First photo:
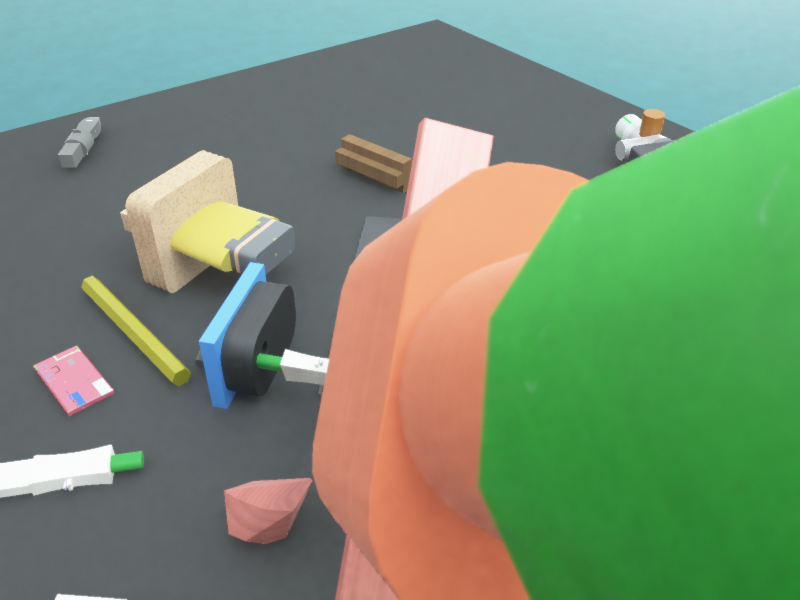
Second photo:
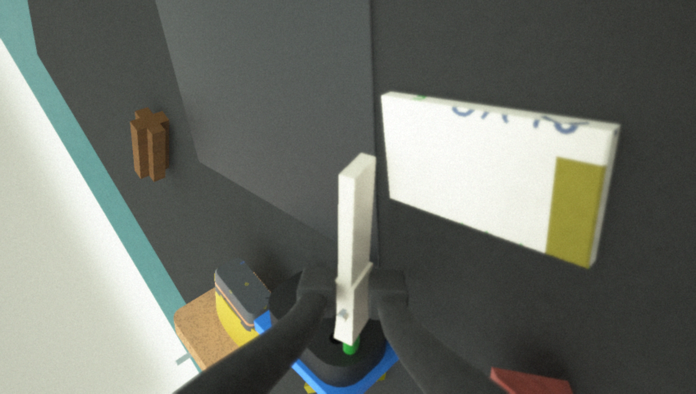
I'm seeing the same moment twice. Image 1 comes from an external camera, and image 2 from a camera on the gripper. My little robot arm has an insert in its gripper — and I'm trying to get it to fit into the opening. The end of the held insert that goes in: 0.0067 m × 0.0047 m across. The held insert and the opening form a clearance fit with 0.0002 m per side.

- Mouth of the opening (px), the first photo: [264, 349]
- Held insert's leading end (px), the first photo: [259, 360]
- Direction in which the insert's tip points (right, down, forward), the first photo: [-0.97, -0.15, 0.17]
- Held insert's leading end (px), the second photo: [351, 346]
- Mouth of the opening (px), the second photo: [338, 336]
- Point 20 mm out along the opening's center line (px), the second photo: [339, 299]
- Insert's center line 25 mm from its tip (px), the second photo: [352, 299]
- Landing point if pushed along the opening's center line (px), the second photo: [351, 347]
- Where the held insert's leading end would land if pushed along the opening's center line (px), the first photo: [258, 360]
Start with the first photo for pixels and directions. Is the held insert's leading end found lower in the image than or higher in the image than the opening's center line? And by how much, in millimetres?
4.6 mm lower
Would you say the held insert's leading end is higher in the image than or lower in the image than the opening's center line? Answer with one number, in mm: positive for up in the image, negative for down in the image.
-4.6
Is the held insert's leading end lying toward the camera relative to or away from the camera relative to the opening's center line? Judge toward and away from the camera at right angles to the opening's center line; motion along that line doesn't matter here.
Toward
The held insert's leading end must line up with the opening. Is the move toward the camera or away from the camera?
Away
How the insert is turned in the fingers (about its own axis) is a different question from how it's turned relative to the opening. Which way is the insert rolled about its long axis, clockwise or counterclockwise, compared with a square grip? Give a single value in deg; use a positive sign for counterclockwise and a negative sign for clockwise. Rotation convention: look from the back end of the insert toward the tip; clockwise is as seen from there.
-26.4
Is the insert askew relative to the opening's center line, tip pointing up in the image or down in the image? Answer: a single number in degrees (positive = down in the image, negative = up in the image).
0.0
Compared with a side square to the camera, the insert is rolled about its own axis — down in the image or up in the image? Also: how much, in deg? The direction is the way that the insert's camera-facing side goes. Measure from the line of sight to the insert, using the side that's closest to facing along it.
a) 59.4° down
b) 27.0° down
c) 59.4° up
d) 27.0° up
d
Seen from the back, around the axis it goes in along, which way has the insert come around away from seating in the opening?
Counterclockwise
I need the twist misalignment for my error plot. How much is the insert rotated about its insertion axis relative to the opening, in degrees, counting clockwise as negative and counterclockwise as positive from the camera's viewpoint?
16.6°
